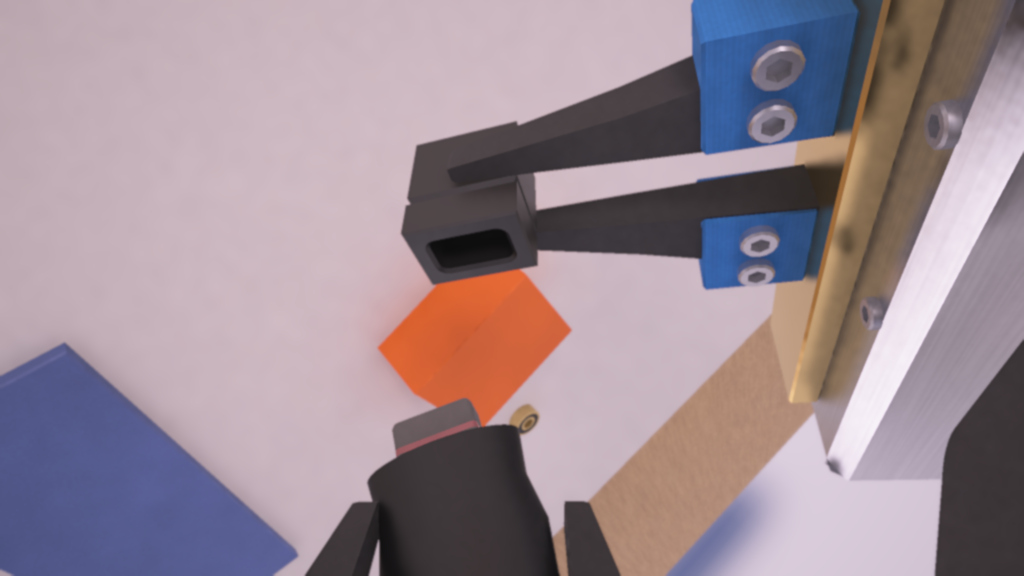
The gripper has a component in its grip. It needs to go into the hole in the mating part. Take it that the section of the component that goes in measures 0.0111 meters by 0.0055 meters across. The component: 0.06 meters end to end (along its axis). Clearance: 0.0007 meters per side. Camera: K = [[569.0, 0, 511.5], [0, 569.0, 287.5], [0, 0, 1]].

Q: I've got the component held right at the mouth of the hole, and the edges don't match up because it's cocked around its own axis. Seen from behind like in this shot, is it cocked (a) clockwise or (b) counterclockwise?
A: a

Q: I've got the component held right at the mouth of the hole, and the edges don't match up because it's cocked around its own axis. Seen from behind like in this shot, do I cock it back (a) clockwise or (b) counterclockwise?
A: b

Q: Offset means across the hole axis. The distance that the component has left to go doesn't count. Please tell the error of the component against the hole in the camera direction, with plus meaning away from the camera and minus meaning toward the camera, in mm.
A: +5 mm

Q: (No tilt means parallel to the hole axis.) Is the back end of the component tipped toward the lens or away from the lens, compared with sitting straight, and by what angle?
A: Toward the lens, 7°

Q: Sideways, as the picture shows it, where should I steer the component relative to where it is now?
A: Further right

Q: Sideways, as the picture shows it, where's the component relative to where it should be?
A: Too far left

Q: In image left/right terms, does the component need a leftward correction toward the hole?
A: No

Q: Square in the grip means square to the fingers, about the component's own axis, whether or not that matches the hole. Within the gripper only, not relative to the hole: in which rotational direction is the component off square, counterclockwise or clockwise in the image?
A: Counterclockwise

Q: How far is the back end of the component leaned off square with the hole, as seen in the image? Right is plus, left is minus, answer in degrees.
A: 16°

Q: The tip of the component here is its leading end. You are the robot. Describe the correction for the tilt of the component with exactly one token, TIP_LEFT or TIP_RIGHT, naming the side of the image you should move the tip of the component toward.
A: TIP_RIGHT
